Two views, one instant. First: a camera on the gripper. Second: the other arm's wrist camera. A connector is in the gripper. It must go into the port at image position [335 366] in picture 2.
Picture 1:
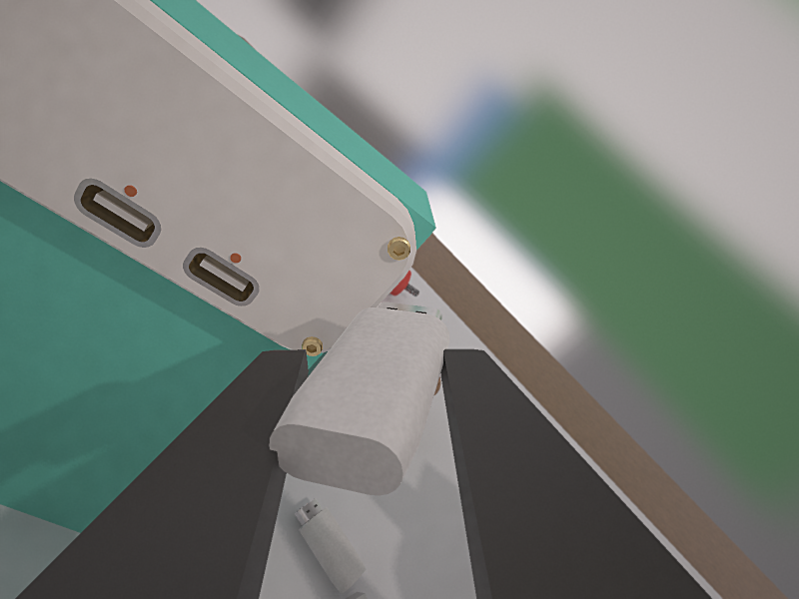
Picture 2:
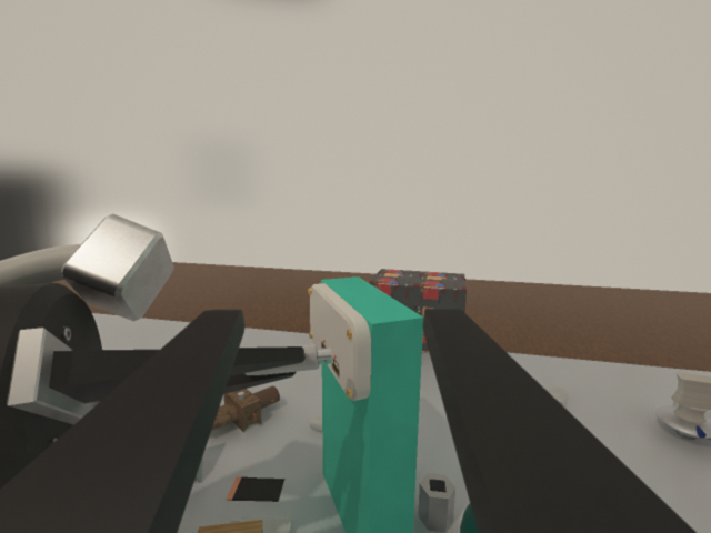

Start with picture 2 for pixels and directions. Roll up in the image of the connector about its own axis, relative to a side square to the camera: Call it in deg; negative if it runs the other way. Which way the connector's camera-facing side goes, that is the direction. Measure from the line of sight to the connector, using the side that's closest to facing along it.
13
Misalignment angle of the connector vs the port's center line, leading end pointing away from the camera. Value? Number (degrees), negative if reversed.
-17
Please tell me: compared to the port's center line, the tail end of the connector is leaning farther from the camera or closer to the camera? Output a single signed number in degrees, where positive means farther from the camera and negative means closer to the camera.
17
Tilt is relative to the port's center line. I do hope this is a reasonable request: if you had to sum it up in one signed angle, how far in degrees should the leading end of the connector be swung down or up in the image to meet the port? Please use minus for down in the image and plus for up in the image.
+3°
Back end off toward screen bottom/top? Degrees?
Toward screen top, 3°
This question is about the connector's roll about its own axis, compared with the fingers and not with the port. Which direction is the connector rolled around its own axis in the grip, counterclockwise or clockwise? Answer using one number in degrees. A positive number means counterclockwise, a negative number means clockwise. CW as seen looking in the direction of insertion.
-1
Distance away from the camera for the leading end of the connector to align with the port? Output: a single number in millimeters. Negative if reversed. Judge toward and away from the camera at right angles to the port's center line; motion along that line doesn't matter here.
37
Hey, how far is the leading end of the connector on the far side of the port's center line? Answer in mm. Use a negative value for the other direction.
-37
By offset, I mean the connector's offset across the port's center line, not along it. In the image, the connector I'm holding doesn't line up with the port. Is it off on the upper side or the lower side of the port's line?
upper
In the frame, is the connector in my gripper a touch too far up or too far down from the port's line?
up
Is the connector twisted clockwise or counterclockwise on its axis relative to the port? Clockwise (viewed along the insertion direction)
Counterclockwise
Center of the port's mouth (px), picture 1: x=221, y=277
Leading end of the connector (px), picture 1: x=409, y=316
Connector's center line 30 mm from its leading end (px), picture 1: x=355, y=419
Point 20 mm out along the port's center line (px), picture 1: x=181, y=335
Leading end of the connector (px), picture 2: x=332, y=355
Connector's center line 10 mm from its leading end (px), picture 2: x=309, y=357
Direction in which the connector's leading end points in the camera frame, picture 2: [0.99, -0.09, 0.06]
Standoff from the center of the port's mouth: 11 mm
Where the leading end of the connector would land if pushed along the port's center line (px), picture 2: x=355, y=352
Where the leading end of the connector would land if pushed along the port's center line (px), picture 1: x=406, y=288
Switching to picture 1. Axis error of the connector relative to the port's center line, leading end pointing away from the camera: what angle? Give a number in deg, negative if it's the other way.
1
